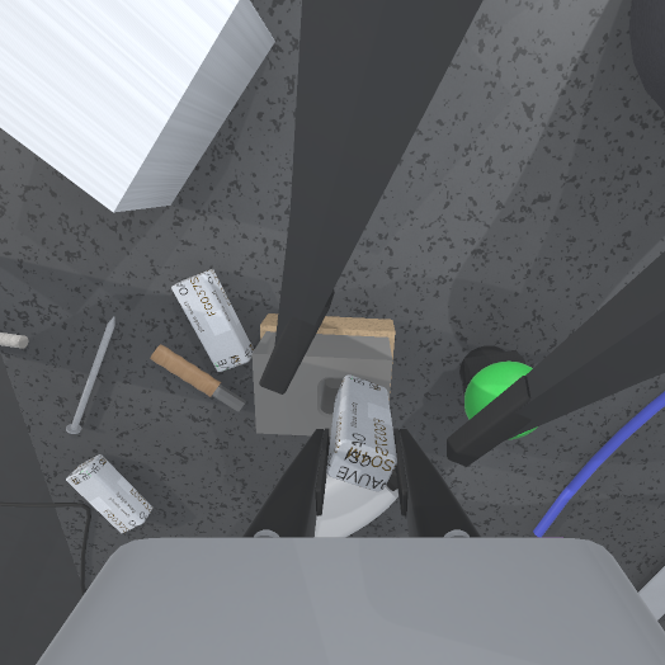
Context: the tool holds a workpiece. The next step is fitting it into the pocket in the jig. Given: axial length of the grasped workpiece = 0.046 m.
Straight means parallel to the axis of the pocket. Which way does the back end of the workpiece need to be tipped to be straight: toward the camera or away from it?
The back end needs to be tipped away from the camera.

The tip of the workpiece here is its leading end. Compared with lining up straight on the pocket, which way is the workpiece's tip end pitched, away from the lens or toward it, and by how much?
Away from the lens, 2°

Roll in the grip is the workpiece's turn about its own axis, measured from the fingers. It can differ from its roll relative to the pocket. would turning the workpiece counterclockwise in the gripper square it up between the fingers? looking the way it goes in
yes

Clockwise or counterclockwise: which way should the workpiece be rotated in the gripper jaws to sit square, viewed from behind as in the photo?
Counterclockwise

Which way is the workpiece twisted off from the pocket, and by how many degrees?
Clockwise, 19°

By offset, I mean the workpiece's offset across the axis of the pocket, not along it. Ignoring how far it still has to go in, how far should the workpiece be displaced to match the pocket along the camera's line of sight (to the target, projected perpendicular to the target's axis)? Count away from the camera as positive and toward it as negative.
+7 mm

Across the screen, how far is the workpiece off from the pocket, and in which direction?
6 mm to the right
